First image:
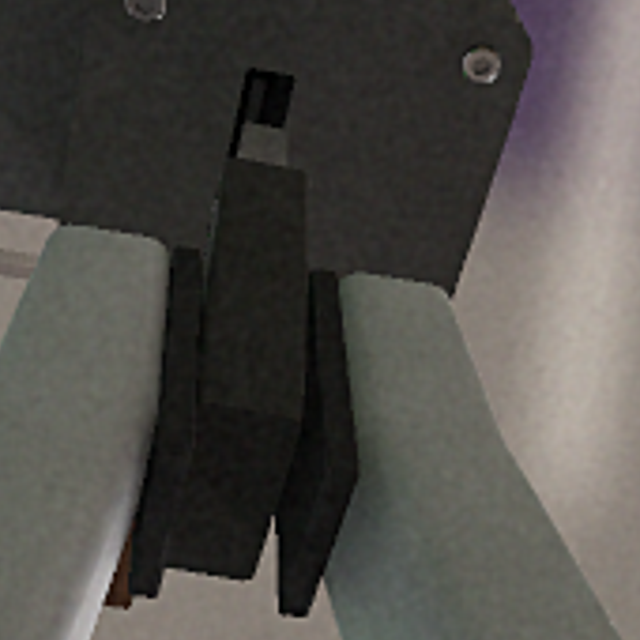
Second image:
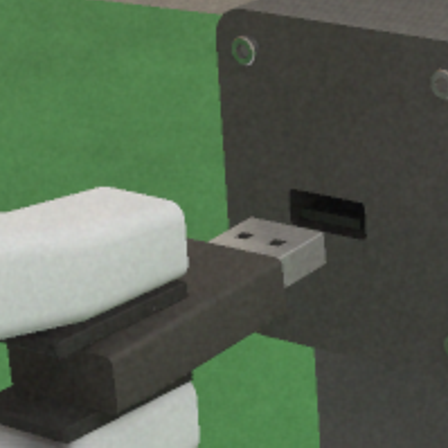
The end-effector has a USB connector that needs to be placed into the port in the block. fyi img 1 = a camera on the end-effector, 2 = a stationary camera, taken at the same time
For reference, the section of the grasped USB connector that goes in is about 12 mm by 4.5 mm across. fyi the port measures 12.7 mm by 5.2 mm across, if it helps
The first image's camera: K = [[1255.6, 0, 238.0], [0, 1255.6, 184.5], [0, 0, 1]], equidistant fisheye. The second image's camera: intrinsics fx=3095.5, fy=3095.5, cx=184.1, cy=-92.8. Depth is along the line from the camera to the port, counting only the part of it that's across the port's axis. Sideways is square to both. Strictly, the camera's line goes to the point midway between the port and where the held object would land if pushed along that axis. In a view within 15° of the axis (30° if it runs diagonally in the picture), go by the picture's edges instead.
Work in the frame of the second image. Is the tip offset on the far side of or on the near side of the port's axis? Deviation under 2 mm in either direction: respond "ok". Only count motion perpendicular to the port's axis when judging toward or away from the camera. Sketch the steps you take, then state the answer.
The second image: tip at (288, 239), port at (327, 214)
The first image: tip at (254, 176), port at (259, 125)
Let g be the gap along the axis, d the offset away from the second image's camera, and s the offset downward in the second image
s ≈ 0.8 mm
In the second image it looks 5.9 mm out along the axis: 0.68 g + 0.73 d = 5.9
In the first image it looks 5.2 mm out along the axis: 0.46 g - 0.85 d + 0.25 s = 5.2
Solving: g = 9.5 mm, d = -0.8 mm
So: ok

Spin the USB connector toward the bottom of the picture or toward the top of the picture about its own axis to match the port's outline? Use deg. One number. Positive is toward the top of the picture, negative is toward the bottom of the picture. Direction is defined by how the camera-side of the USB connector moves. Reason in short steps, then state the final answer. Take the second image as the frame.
Across its tip, its midline runs from (287, 223) to (290, 255)
Matched to the port, that would run from (287, 223) to (290, 256)
So it's rolled about 0°
So: 0

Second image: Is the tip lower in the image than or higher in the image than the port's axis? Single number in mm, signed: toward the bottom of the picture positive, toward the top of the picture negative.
+0.8

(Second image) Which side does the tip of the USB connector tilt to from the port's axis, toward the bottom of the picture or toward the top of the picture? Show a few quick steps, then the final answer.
Tip at (288, 239)
30 mm back along its center line: (141, 326)
If it were straight, that would be at (136, 312)
The difference has a component of 13.9 px toward the bottom of the picture
At about 8.21 px/mm, that's 13.9 / 8.21 = 1.7 mm
Its back end leans asin(1.7 / 30) = 3° that way, so its tip points toward the top of the picture
So: Up
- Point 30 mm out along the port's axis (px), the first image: (264, 286)
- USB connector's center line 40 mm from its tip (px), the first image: (229, 449)
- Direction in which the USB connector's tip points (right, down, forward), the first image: [0.06, -0.51, 0.86]
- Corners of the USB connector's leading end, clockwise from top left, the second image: (250, 216), (324, 231), (327, 264), (253, 248)
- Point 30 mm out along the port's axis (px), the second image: (180, 284)
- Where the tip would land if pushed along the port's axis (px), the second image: (333, 218)
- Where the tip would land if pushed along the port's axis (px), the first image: (253, 132)

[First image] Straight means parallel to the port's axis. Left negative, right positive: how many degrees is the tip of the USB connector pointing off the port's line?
3°
